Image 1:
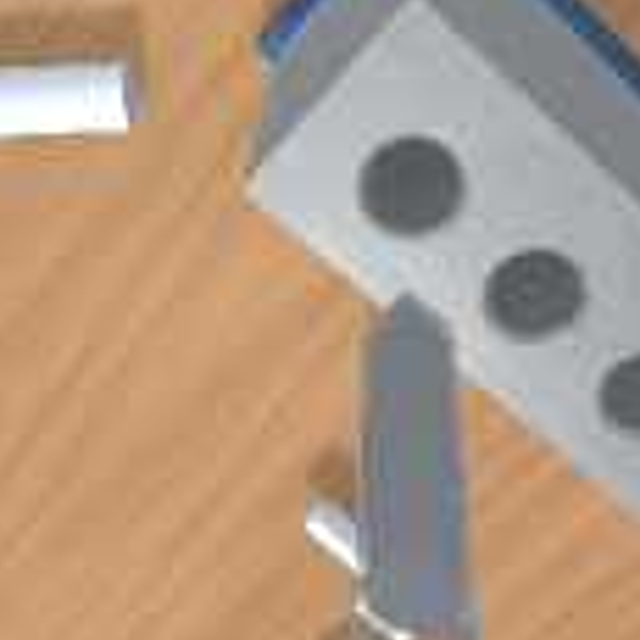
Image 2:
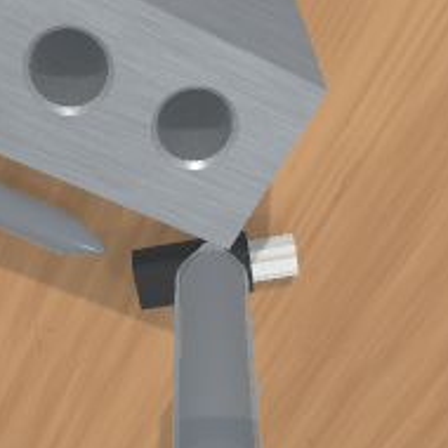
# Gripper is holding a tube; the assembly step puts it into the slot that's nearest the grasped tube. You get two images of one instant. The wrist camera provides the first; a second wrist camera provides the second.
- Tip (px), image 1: [406, 302]
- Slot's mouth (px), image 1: [412, 190]
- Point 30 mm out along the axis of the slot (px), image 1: [408, 272]
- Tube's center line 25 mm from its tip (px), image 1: [409, 404]
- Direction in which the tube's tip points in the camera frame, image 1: [0.04, -0.67, 0.75]
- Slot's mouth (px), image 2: [194, 128]
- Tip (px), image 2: [210, 248]
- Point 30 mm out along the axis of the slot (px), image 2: [202, 198]
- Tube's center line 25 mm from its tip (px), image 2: [212, 324]
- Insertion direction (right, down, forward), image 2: [-0.01, -0.69, 0.72]
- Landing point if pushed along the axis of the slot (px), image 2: [198, 138]
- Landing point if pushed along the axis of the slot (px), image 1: [411, 176]
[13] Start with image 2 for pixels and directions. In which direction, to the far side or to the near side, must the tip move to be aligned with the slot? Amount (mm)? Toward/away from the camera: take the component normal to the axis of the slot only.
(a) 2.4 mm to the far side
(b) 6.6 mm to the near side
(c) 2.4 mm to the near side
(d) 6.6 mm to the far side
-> c
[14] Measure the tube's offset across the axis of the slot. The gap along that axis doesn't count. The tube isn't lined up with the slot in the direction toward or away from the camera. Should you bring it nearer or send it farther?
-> Nearer
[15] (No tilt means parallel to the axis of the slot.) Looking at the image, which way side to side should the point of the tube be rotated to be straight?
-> Left
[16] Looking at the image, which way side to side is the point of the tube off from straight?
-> Right
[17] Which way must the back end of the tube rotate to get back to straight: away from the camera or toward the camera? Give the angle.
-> Away from the camera, 2.3°
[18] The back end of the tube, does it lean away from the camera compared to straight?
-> No
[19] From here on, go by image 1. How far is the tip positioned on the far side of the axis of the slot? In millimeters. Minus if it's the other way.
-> -2.4
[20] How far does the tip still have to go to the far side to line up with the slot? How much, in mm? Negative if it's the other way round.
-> 2.4
